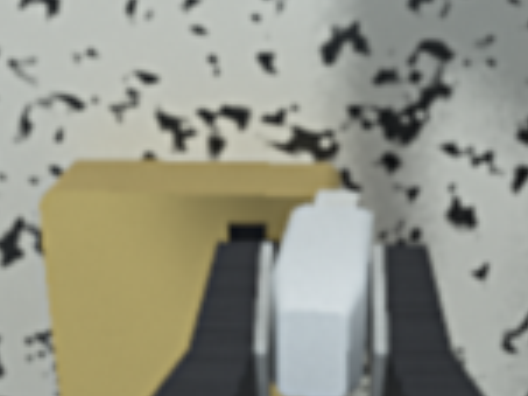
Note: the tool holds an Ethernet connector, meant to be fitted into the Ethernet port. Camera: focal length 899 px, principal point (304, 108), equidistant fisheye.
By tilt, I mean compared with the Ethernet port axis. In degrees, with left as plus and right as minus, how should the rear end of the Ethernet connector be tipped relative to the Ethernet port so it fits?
-4.6°

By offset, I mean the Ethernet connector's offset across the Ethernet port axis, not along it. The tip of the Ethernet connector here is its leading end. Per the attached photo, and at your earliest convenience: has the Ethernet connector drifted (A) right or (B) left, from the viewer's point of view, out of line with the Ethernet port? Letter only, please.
A

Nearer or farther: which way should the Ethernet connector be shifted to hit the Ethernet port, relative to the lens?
Farther
